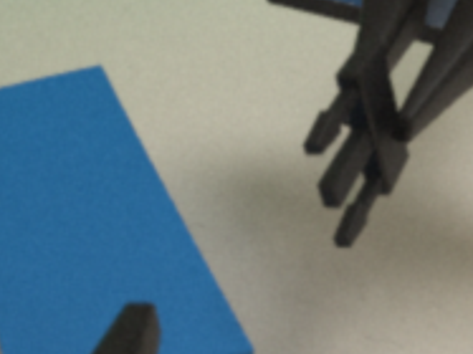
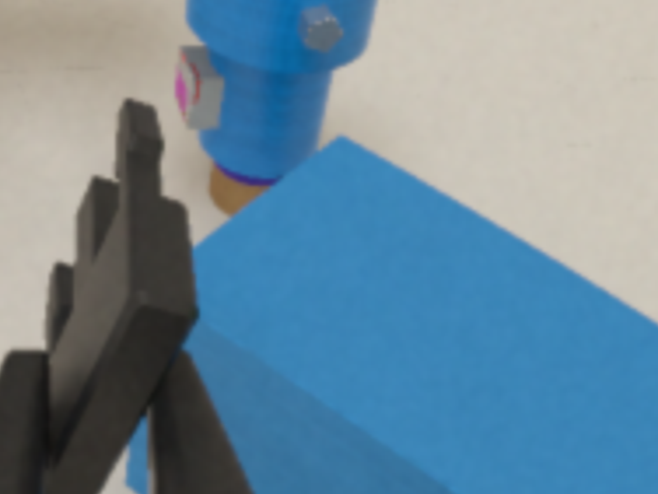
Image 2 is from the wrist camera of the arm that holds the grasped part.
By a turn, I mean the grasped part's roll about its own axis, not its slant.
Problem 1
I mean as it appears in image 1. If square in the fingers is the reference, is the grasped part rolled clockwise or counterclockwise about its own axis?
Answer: Counterclockwise
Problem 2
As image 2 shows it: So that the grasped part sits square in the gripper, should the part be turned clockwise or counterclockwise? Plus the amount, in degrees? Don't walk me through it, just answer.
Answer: Counterclockwise, 20 degrees
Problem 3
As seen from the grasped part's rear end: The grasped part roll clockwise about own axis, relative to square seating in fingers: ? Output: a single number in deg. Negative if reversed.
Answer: 20
